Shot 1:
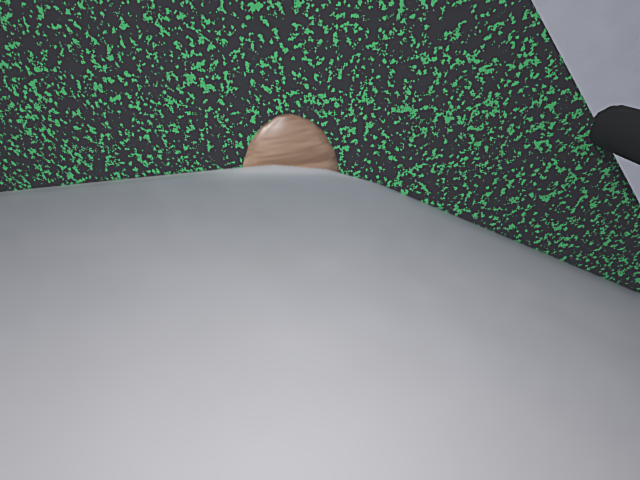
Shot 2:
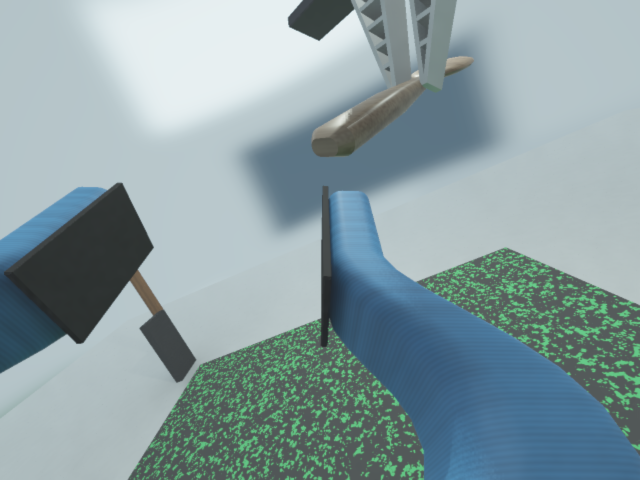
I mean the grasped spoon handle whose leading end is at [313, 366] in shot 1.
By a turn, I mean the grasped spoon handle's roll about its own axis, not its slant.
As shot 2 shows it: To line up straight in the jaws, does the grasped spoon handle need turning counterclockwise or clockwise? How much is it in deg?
16° counterclockwise
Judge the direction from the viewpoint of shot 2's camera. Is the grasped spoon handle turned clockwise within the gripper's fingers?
Yes
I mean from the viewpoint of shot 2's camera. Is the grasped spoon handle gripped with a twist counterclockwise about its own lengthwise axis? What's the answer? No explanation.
No
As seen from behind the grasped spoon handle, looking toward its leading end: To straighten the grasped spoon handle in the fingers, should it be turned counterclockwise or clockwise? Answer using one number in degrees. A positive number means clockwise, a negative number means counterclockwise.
16
